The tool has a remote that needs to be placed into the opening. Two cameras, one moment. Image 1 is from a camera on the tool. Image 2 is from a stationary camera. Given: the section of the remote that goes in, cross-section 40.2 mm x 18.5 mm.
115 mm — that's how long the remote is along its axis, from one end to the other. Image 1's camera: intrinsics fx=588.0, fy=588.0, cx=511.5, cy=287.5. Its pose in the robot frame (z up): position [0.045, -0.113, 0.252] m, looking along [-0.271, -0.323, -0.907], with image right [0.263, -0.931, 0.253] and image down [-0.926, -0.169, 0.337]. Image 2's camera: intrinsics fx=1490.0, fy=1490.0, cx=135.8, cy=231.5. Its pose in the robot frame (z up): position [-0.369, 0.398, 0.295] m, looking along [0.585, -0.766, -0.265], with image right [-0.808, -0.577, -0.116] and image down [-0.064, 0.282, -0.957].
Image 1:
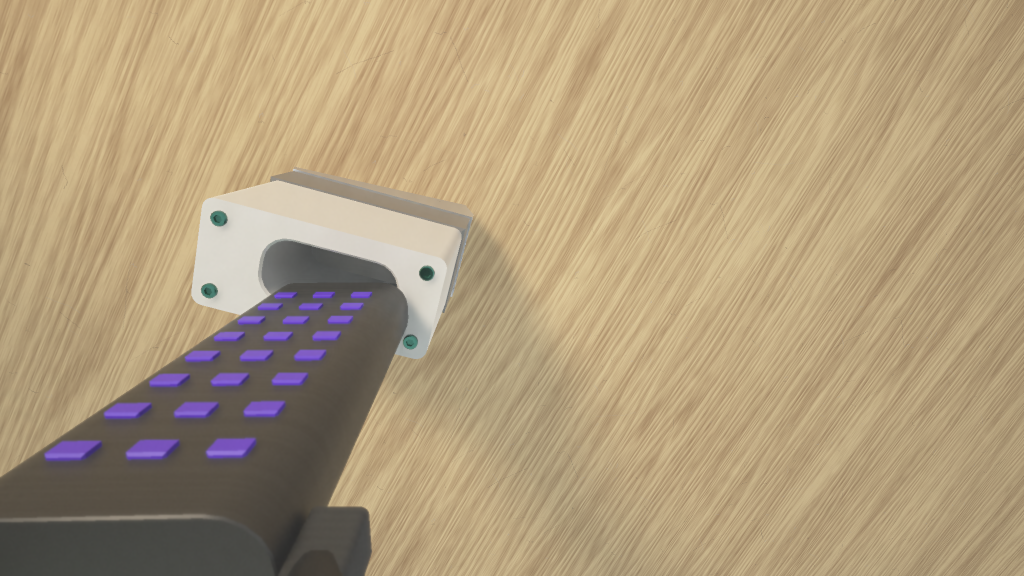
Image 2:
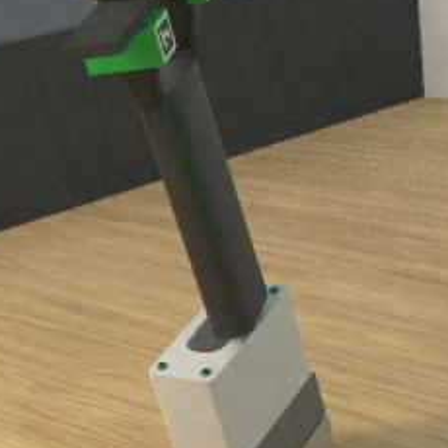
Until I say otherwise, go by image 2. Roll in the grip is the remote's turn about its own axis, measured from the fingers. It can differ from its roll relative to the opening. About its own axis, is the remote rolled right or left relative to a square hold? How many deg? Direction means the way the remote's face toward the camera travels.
0.1° right
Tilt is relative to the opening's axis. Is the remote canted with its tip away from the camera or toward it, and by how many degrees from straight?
Tip toward the camera, 4.1°
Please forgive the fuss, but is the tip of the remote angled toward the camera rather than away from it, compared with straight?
Yes
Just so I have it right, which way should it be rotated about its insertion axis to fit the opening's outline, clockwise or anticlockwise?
Clockwise
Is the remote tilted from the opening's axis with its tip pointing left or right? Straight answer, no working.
right
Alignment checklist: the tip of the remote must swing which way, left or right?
left
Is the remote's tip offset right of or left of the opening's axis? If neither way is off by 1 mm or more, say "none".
right
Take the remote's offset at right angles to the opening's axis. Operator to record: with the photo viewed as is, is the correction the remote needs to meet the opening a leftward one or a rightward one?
Leftward
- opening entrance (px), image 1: [328, 282]
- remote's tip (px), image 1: [341, 312]
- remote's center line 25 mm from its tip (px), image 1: [318, 338]
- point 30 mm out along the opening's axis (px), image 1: [292, 315]
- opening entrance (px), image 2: [222, 324]
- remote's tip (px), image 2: [241, 314]
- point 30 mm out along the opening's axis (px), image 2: [205, 267]
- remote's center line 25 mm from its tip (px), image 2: [225, 265]
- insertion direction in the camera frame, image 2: [0.27, 0.84, 0.46]
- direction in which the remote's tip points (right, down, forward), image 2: [0.30, 0.87, 0.40]
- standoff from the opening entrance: 2.3 mm
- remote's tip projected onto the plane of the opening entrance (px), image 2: [242, 318]
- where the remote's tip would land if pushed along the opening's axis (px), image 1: [343, 310]
